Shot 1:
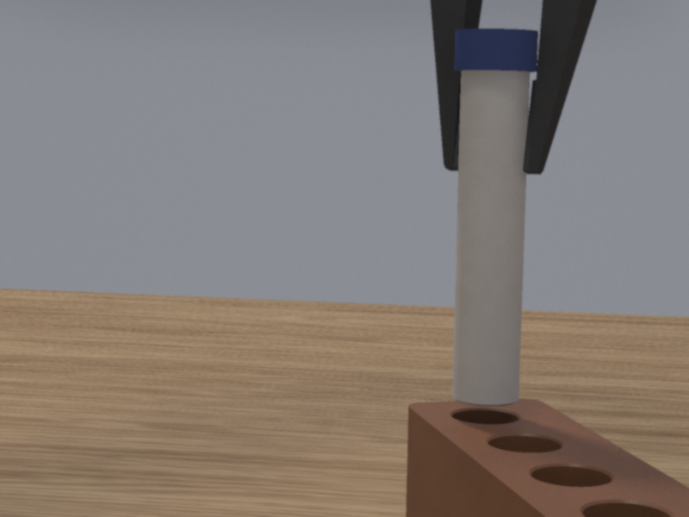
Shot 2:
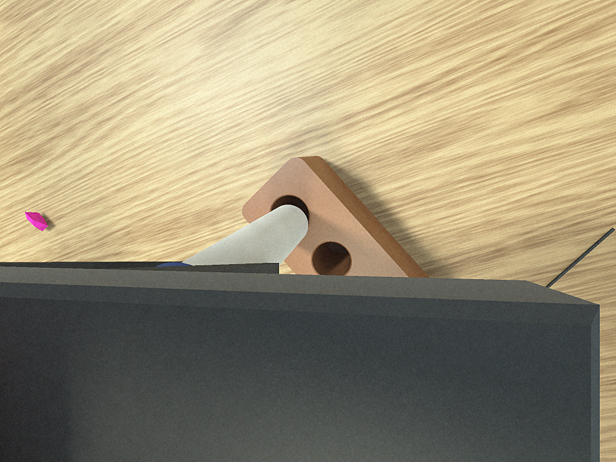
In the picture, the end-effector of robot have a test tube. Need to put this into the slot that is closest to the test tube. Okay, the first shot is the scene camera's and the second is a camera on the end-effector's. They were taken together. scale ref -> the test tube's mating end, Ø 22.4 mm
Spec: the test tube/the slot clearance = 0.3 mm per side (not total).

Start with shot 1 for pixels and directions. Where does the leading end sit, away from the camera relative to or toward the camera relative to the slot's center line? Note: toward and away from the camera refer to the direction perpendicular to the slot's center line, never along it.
Toward
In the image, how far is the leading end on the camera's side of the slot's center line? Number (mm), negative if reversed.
4.1
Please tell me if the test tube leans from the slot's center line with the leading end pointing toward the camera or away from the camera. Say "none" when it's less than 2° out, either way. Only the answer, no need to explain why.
none
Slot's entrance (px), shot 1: [485, 415]
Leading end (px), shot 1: [485, 399]
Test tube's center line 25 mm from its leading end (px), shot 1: [487, 326]
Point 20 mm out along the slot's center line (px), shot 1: [487, 357]
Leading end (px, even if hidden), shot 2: [289, 224]
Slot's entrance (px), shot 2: [289, 215]
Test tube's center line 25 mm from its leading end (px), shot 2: [276, 234]
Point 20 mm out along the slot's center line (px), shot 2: [279, 222]
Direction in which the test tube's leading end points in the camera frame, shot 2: [0.19, -0.22, 0.95]
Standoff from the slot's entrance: 6.4 mm
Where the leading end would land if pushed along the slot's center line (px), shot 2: [291, 221]
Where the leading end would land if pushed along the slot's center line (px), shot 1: [484, 418]
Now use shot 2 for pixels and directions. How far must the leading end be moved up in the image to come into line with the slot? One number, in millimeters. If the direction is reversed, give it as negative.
3.9
